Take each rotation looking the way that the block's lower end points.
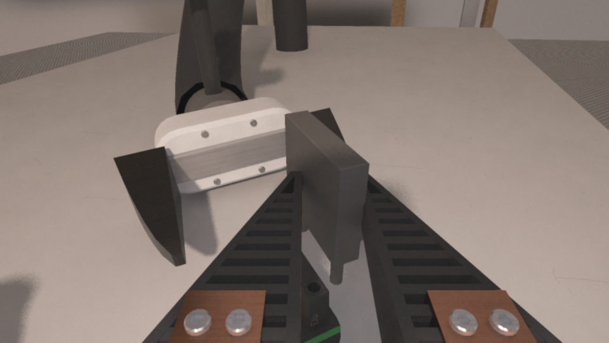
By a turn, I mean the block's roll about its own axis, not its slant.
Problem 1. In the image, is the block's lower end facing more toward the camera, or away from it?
away

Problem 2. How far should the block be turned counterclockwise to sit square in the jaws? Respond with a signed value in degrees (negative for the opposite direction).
-24
